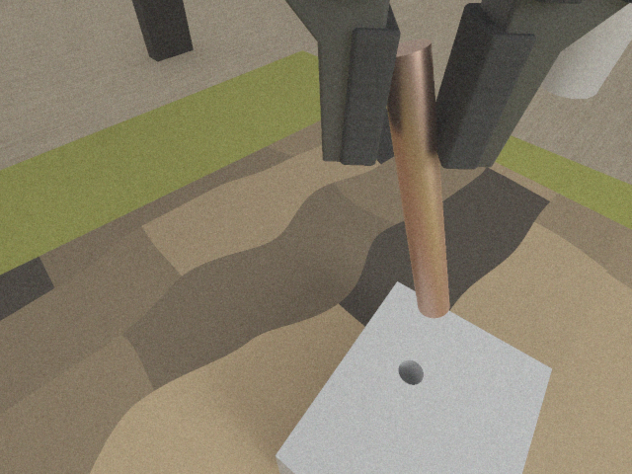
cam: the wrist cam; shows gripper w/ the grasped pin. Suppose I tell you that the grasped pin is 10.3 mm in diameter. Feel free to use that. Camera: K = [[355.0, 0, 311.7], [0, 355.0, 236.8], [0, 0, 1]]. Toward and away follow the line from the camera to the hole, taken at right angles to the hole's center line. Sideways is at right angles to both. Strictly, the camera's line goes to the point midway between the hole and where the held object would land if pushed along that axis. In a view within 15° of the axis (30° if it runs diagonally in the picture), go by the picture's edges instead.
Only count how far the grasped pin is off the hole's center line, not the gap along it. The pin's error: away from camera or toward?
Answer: Away from the camera.
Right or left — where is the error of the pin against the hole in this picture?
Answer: Left
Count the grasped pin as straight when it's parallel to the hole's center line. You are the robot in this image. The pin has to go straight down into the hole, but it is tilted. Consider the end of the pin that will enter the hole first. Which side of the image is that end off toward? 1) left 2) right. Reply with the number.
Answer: 2
